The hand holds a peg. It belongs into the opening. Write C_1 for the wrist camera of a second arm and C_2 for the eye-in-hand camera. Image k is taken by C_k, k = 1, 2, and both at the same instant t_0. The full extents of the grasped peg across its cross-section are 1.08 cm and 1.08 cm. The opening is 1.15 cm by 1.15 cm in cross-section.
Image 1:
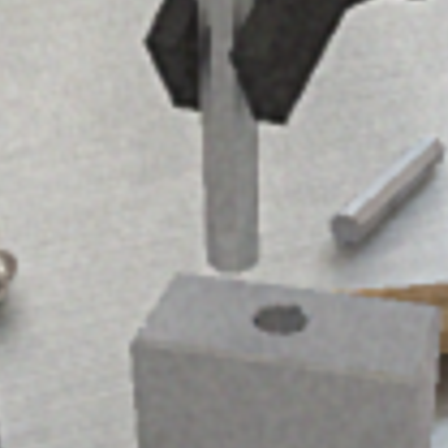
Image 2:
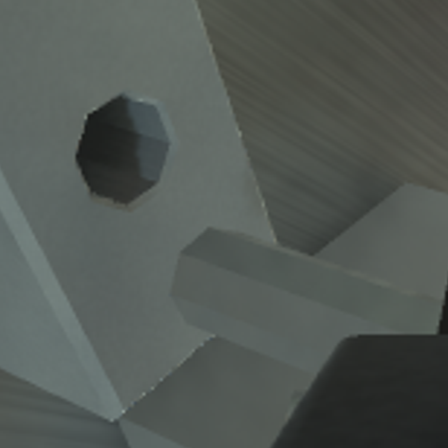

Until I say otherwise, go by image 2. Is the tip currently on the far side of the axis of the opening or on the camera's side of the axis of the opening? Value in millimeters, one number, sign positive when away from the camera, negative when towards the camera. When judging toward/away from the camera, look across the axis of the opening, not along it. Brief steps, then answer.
Image 2: tip at [209, 275], opening at [128, 151]
Image 1: tip at [233, 262], opening at [281, 318]
Let g be the gap along the axis, d the offset away from image 2's camera, and s the offset downward in image 2
s ≈ 10.1 mm
In image 2 it looks 11.3 mm out along the axis: 0.65 g + 0.76 d - 0.05 s = 11.3
In image 1 it looks 12.1 mm out along the axis: 0.85 g - 0.24 d + 0.47 s = 12.1
Solving: g = 10.5 mm, d = 6.6 mm
So: 6.6
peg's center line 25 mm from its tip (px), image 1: [230, 156]
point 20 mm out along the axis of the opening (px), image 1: [281, 236]
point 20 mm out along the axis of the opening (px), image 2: [262, 193]
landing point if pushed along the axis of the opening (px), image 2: [143, 251]
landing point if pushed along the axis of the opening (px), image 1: [234, 304]
